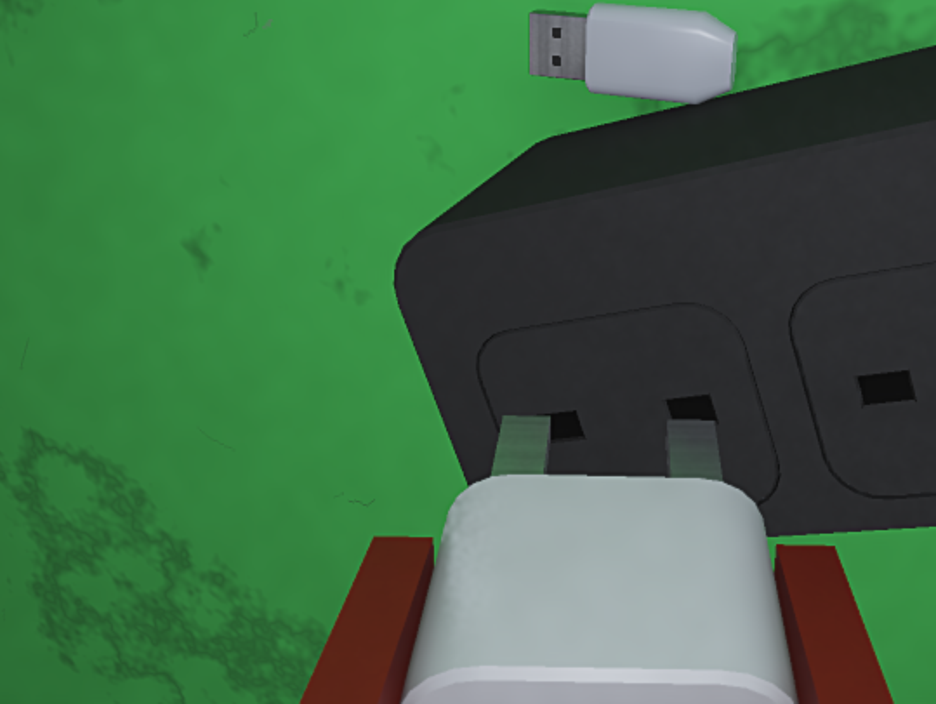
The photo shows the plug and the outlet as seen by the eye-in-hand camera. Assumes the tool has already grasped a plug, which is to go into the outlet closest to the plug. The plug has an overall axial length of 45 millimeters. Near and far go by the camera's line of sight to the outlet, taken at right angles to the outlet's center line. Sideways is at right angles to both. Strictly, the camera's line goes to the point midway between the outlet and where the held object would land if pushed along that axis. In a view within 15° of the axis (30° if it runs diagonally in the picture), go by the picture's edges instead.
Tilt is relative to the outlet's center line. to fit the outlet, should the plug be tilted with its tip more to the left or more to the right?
right

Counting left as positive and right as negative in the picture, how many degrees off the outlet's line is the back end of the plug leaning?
-16°

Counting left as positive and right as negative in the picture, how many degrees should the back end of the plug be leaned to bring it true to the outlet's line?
16°

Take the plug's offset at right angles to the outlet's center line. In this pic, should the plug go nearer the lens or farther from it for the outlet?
Farther

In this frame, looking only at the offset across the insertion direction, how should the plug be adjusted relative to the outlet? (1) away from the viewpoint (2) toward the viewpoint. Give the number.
1

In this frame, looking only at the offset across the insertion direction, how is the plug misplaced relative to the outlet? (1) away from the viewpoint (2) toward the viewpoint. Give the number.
2

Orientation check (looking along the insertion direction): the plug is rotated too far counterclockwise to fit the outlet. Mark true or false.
False

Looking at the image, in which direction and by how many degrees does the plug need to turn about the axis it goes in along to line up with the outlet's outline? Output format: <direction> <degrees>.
counterclockwise 20

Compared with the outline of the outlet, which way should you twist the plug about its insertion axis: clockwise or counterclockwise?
Twist it counterclockwise.
